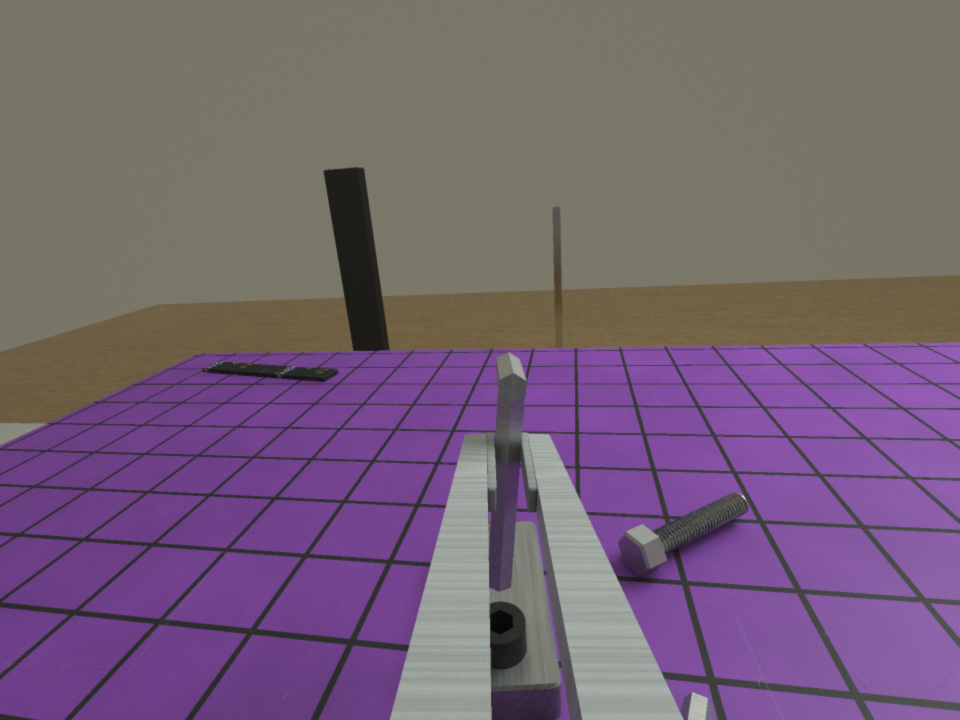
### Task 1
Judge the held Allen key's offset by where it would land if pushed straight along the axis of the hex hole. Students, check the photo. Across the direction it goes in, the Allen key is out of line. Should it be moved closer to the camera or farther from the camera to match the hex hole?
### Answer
Closer
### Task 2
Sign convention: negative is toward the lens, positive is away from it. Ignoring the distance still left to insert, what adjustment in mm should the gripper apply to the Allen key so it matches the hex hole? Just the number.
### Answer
-2.1
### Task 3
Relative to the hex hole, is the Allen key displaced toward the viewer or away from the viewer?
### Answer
Away from the viewer
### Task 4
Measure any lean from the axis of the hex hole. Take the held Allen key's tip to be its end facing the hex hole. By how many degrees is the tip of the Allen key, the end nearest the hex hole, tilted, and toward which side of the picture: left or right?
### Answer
7° to the left
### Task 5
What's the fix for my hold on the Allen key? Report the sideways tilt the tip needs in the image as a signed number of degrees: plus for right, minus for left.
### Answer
7°
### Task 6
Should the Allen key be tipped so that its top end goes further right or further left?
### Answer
left
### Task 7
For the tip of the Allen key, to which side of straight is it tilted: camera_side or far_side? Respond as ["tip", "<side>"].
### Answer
["tip", "camera_side"]
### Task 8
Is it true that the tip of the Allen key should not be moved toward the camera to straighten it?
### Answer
Yes
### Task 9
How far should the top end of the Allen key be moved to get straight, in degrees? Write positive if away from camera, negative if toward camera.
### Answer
-6°
